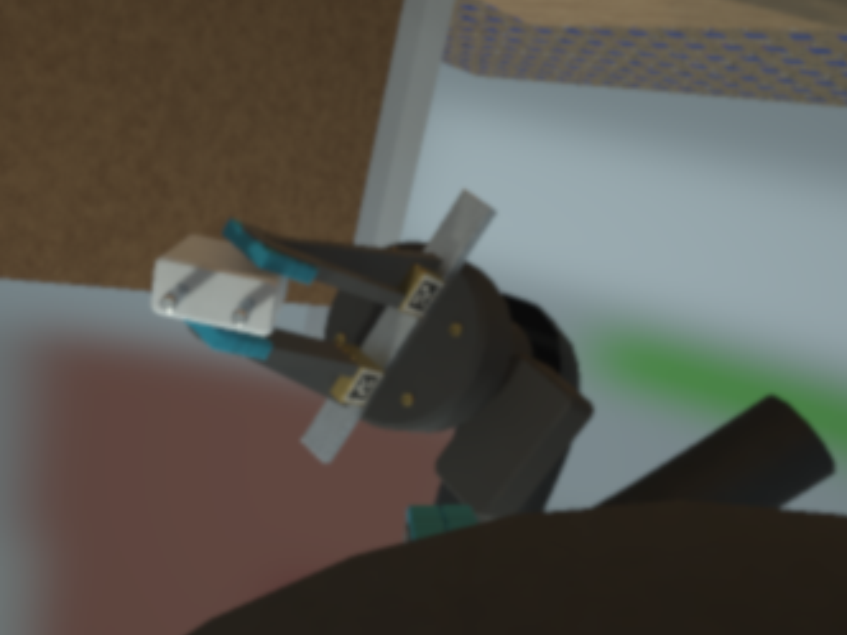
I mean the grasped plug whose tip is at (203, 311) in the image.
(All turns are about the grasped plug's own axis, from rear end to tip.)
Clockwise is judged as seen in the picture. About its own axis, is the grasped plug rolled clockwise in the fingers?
no
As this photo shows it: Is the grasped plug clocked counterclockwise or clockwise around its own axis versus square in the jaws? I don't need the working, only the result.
counterclockwise
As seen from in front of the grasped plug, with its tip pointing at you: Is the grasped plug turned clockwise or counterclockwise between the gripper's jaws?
counterclockwise
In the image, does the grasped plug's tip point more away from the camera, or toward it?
toward
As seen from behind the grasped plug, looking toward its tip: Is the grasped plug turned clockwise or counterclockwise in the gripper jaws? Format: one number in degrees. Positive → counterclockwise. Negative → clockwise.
-20.3
